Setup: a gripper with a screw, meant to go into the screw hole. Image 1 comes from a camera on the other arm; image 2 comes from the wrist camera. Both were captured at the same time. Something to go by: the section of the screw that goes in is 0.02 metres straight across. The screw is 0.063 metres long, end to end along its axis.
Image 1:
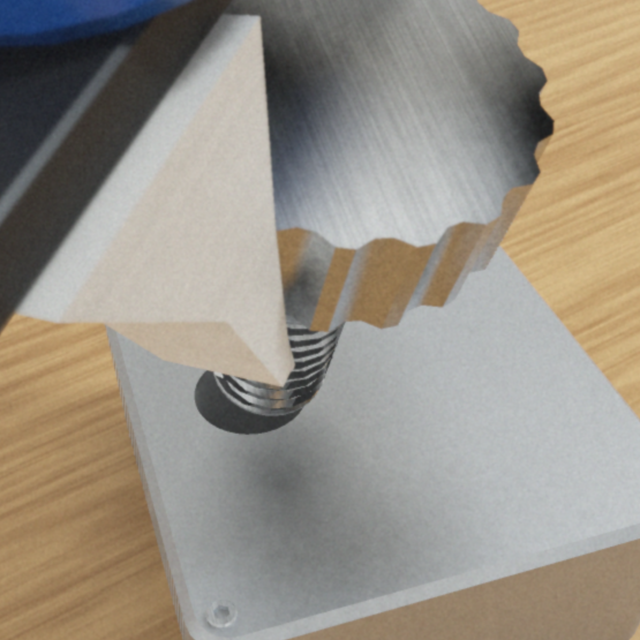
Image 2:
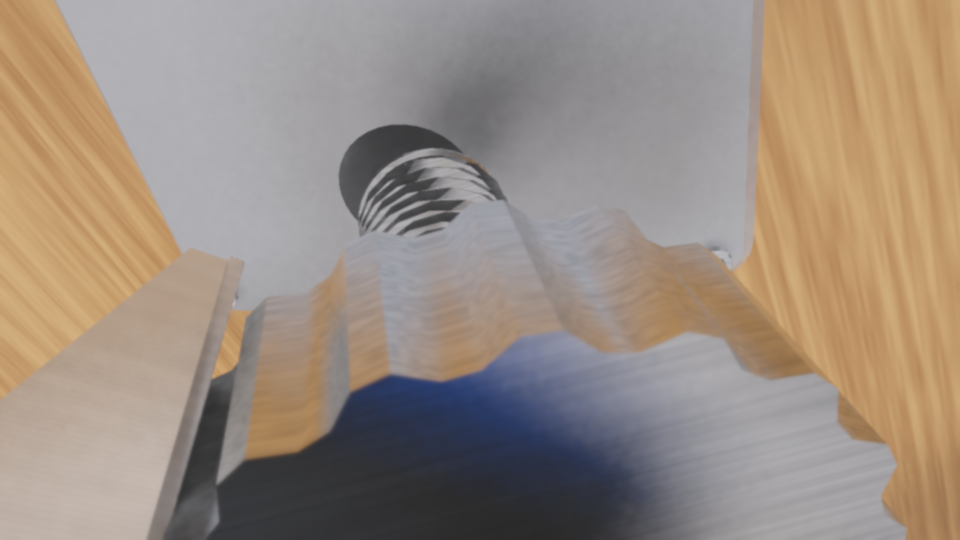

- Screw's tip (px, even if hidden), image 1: (267, 367)
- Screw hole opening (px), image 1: (250, 392)
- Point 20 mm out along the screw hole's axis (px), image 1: (244, 308)
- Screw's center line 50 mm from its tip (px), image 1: (321, 159)
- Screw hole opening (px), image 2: (408, 188)
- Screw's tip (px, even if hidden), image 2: (431, 215)
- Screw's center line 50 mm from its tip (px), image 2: (504, 493)
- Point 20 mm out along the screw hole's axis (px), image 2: (379, 271)
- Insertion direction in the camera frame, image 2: [0.11, -0.61, 0.78]
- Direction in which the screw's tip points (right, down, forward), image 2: [-0.17, -0.50, 0.85]
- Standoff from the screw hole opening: 10.9 mm
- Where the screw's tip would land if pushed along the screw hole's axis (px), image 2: (443, 173)
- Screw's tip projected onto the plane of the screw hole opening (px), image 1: (270, 411)
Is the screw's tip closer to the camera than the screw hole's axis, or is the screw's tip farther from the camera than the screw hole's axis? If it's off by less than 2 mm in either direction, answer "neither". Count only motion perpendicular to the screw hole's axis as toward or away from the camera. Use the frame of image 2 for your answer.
Closer
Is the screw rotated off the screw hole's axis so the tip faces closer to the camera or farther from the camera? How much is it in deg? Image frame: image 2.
Farther, 13 deg
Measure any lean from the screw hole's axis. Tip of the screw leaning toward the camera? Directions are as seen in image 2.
No
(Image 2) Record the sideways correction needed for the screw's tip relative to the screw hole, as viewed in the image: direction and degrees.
Right, 13°
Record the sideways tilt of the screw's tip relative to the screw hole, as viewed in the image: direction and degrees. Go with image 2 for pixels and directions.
Left, 13°
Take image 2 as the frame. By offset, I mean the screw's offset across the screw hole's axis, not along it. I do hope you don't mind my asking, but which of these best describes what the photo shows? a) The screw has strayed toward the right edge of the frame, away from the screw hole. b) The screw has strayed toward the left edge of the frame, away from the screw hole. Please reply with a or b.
a
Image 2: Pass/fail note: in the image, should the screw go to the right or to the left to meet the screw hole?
To the left
